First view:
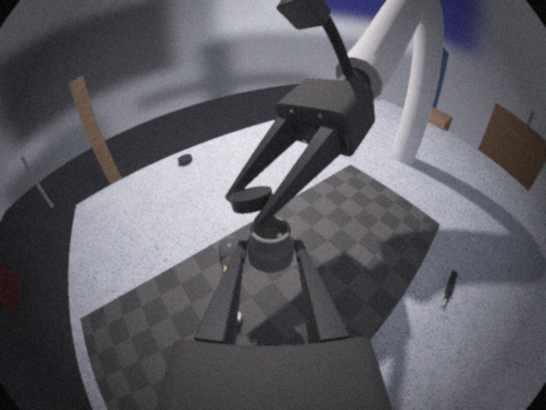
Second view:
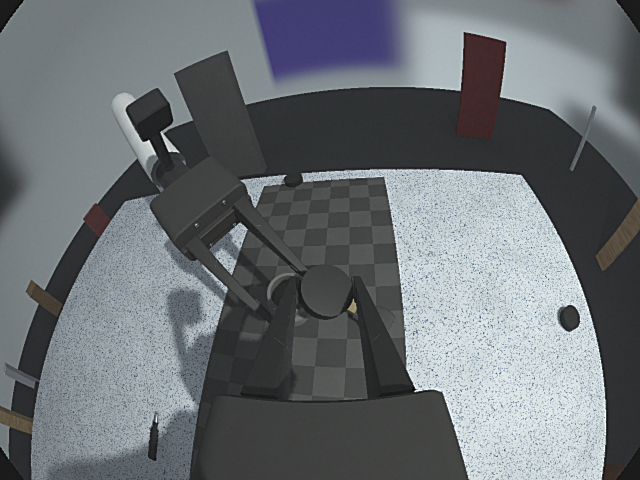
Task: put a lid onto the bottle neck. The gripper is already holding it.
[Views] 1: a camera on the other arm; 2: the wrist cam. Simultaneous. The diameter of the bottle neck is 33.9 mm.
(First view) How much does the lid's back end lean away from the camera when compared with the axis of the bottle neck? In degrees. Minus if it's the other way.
14

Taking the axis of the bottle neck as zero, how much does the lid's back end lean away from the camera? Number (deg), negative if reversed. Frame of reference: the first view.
14

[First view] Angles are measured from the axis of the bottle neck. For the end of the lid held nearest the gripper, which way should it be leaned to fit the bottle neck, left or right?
right

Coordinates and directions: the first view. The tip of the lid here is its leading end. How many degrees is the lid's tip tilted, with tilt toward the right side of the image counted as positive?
10°

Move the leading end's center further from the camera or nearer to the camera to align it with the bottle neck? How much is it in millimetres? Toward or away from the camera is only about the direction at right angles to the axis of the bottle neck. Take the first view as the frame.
24.7 mm nearer

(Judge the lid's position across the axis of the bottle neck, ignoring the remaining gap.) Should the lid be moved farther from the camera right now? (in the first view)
No
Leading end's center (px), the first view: [253, 204]
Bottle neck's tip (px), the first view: [270, 228]
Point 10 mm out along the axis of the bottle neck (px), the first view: [270, 218]
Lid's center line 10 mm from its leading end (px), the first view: [250, 194]
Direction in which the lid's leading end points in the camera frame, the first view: [0.19, 0.92, 0.35]
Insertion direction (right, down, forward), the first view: [0.00, 0.83, 0.56]
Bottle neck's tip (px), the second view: [287, 291]
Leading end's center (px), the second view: [323, 294]
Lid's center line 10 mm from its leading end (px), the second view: [327, 290]
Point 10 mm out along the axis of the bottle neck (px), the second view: [285, 287]
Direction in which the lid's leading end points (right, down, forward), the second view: [-0.26, 0.50, 0.82]
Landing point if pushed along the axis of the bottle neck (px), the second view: [323, 297]
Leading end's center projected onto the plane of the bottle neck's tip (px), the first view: [253, 211]
